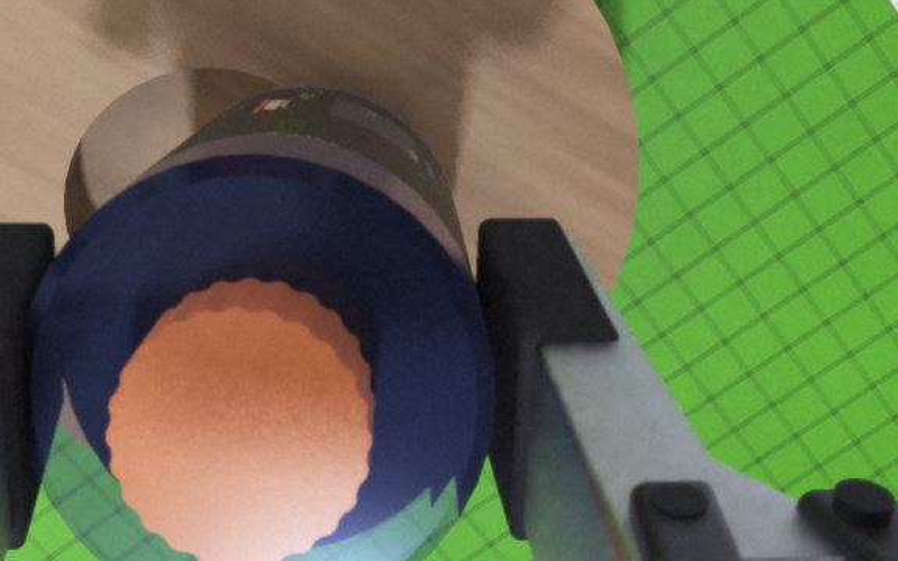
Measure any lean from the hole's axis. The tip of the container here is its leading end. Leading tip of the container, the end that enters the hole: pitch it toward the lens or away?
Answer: Toward the lens

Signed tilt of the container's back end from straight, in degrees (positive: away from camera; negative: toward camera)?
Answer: -12°

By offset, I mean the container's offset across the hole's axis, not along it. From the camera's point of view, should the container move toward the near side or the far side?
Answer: Toward the far side.

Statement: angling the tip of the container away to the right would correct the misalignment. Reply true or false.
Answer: false

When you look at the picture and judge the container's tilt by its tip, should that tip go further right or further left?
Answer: The tip should go further left.

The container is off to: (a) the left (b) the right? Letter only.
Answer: b

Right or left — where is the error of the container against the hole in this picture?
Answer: Right
